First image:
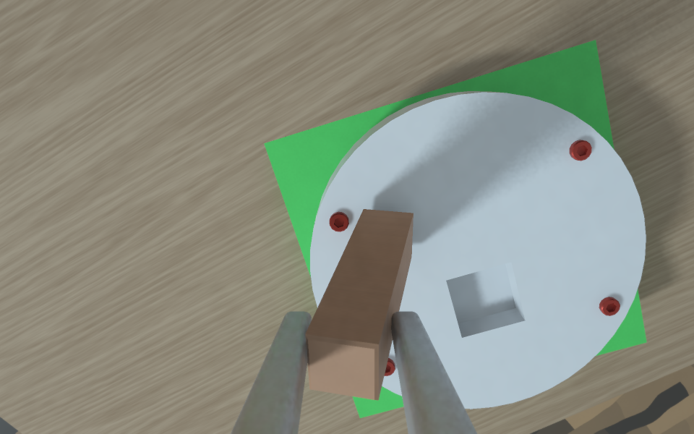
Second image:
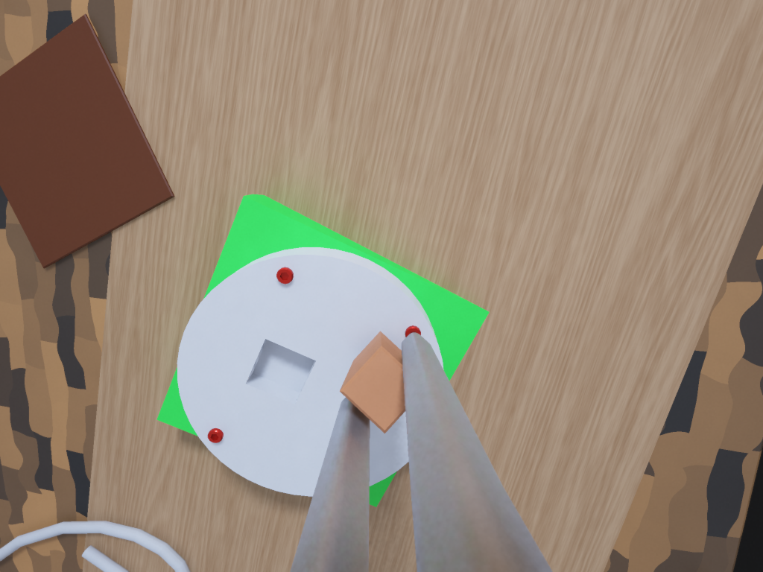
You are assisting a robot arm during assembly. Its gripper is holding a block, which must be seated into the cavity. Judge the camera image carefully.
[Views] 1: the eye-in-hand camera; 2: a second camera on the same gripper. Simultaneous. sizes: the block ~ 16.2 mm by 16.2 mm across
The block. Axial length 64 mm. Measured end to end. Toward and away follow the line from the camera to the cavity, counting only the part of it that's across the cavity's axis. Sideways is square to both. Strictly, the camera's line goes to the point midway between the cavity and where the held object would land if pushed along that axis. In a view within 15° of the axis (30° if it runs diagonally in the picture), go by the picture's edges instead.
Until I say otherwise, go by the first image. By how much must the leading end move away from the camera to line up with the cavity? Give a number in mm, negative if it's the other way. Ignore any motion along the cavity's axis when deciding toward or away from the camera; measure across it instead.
39
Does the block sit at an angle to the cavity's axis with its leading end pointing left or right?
right
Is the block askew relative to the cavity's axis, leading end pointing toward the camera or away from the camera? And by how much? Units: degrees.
toward, 5°
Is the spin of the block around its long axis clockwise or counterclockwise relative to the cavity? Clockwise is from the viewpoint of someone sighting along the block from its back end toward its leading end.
clockwise
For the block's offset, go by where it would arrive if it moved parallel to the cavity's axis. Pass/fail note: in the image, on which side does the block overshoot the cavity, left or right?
Left
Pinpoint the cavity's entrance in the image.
(486, 300)
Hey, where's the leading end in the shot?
(388, 232)
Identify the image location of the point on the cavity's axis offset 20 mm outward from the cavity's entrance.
(503, 327)
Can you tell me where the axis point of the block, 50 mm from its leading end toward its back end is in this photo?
(355, 328)
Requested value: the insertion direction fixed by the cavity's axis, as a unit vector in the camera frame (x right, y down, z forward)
[0.00, -0.26, 0.96]
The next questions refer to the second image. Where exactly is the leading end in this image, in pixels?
(381, 358)
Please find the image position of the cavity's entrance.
(280, 372)
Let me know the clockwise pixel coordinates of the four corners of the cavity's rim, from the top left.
(265, 338), (316, 360), (295, 404), (245, 383)
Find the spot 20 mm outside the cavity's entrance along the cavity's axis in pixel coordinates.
(268, 396)
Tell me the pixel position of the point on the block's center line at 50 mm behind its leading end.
(382, 380)
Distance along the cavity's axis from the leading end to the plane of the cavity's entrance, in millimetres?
3 mm
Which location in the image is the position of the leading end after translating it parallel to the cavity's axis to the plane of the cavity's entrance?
(381, 355)
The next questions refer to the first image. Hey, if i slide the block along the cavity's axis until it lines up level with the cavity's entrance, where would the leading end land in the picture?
(387, 229)
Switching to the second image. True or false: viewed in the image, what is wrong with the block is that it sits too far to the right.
True
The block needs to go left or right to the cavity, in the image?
Left
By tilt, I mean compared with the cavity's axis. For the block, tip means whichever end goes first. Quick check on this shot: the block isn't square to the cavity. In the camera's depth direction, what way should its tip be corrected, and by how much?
Toward the camera, 17°
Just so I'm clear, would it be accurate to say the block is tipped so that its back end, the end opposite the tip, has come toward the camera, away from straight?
Yes
